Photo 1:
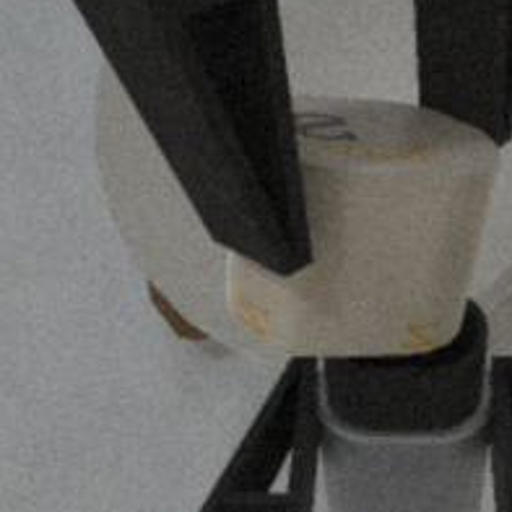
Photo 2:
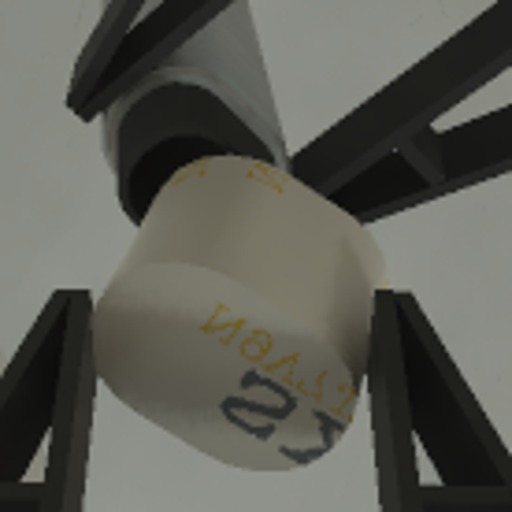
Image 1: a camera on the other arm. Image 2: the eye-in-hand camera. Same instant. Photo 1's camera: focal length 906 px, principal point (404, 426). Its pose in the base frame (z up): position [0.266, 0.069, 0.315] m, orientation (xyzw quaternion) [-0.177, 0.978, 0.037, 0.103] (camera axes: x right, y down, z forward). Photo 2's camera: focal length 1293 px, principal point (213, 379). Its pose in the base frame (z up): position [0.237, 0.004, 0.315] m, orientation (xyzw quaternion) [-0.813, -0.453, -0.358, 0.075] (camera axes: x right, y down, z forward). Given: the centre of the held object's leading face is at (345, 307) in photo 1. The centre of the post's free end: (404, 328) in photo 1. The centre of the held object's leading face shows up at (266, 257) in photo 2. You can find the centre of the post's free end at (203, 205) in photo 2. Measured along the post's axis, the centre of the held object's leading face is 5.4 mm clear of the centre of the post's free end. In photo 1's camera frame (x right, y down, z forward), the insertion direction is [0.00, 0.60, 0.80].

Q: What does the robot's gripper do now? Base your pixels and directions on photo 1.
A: Swing the held object's back end 10° to the left and 16° toward the viewer, pivoting on its leading end. Roll it 18° clockwise, as seen from its back end. Shift the held object 6.1 mm to the right and 2.0 mm away from the viewer. Then guide it straight on.

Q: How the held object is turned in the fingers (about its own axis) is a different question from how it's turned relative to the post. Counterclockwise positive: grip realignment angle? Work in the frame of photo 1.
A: +30°

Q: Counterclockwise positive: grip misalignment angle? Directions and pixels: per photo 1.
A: -30°
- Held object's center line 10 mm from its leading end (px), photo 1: (359, 217)
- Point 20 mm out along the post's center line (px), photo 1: (404, 177)
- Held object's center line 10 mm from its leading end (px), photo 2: (242, 316)
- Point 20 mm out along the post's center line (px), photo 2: (218, 315)
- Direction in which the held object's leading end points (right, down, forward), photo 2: [0.25, -0.61, 0.75]
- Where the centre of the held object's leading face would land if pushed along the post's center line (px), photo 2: (261, 229)
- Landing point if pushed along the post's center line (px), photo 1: (348, 343)

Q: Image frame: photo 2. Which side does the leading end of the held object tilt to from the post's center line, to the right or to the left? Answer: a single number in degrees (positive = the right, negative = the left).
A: +19
